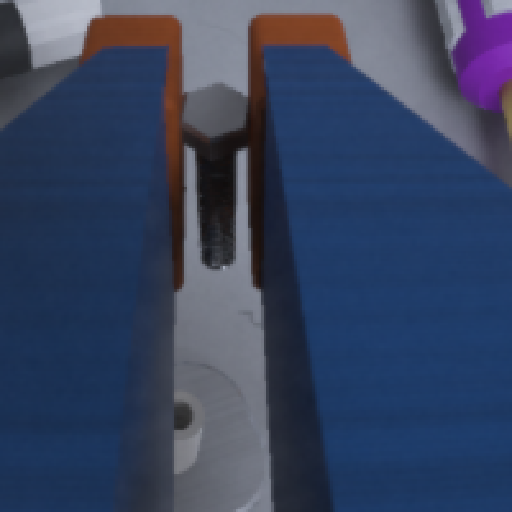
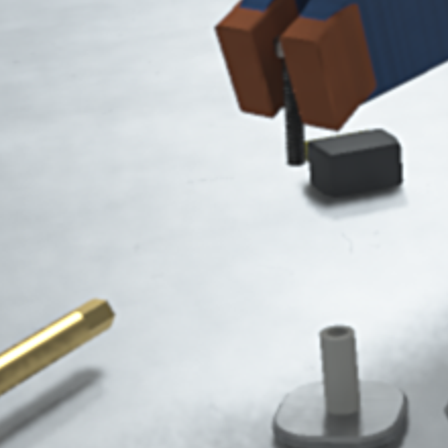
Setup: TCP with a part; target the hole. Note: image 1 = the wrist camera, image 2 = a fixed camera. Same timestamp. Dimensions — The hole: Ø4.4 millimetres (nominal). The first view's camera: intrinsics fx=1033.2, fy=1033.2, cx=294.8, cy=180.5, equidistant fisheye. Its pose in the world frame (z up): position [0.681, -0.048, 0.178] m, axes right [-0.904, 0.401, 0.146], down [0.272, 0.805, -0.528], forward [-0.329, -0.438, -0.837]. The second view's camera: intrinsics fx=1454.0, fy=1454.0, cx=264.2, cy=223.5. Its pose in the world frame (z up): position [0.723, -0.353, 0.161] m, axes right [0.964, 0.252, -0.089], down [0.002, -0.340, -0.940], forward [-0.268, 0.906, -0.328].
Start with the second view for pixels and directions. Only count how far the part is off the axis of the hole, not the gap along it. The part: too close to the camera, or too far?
Too close

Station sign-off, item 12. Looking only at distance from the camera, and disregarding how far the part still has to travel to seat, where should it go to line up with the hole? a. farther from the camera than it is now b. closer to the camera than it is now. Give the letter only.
a

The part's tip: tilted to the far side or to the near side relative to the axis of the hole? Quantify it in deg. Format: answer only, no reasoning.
5° to the far side

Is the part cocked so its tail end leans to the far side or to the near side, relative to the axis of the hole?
Near side

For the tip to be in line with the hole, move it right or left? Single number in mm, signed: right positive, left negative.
5.3

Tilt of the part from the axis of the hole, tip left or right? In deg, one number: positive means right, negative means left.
-3
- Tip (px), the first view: [217, 255]
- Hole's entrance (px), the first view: [177, 415]
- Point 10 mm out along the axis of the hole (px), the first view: [180, 390]
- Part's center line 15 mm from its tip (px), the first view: [216, 176]
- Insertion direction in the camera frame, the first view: [-0.15, 0.53, 0.84]
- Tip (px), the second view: [296, 163]
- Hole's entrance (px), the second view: [337, 332]
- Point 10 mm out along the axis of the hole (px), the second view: [333, 286]
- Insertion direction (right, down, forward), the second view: [0.09, 0.94, 0.33]
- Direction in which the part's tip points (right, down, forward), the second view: [0.04, 0.91, 0.41]
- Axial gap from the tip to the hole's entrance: 37.2 mm
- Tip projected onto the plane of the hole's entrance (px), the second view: [311, 340]
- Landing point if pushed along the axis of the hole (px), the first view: [196, 379]

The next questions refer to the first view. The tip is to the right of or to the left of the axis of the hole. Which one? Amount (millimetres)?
1.8 mm right

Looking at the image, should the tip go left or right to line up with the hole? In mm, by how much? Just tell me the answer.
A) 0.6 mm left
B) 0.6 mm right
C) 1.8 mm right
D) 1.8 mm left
D
